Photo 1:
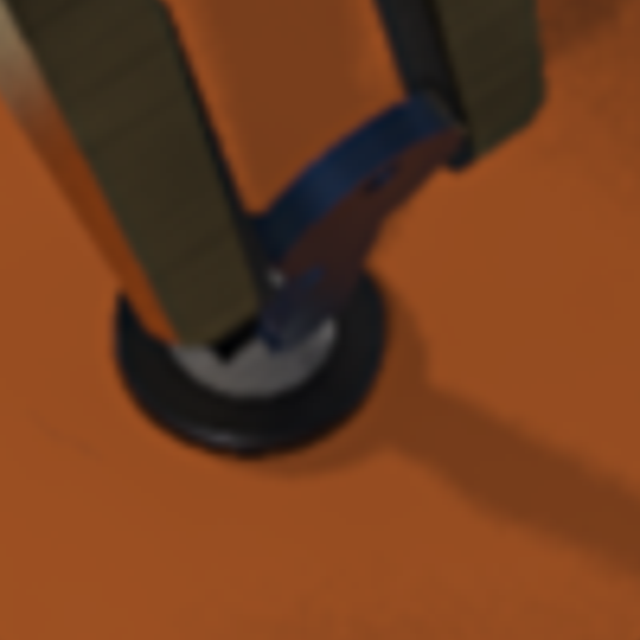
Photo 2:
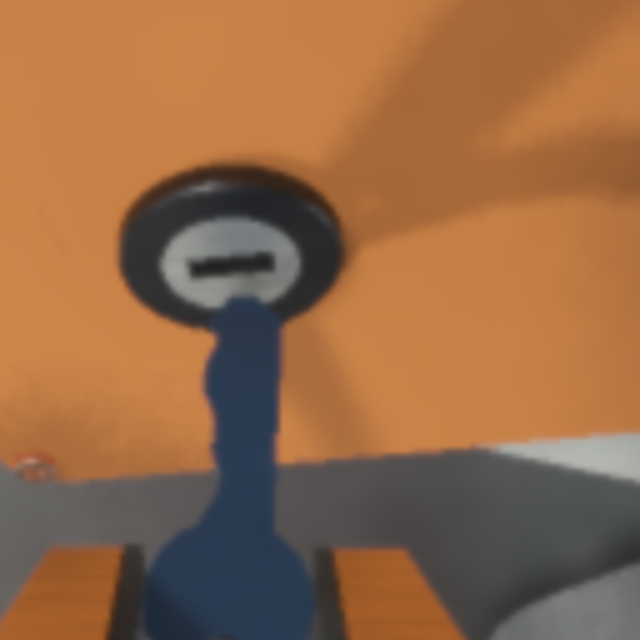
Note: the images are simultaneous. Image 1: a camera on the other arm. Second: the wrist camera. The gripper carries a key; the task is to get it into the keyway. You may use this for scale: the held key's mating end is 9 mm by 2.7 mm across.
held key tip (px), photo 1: (290, 334)
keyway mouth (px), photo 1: (249, 323)
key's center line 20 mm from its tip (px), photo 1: (326, 254)
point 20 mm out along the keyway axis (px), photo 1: (262, 196)
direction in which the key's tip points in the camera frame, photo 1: [-0.03, 0.19, 0.98]
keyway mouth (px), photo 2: (231, 265)
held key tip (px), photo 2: (244, 299)
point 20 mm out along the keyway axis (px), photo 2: (234, 419)
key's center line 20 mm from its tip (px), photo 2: (235, 471)
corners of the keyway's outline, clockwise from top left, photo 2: (185, 259), (273, 251), (276, 271), (190, 279)
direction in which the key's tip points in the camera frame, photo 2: [0.05, -0.97, 0.25]
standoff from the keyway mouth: 1.6 mm
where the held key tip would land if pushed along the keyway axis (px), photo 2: (244, 288)
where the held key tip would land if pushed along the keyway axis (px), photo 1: (289, 343)
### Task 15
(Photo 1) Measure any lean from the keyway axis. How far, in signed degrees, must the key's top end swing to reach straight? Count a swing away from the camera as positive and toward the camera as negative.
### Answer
+12°
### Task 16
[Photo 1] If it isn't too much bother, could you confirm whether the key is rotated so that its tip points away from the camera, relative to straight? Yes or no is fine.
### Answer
Yes
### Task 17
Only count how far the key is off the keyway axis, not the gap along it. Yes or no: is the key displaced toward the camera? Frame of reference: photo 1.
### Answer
Yes
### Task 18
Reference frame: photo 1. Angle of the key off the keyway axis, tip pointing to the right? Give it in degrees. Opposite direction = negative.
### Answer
-6
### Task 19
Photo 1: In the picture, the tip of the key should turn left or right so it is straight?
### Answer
right
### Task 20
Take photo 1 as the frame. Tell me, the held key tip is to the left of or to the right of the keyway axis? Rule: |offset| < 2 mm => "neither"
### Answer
right
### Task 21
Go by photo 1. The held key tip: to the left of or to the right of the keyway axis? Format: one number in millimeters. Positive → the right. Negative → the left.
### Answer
+3.8
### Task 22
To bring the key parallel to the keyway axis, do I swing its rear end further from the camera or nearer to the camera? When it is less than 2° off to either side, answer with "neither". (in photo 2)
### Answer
nearer
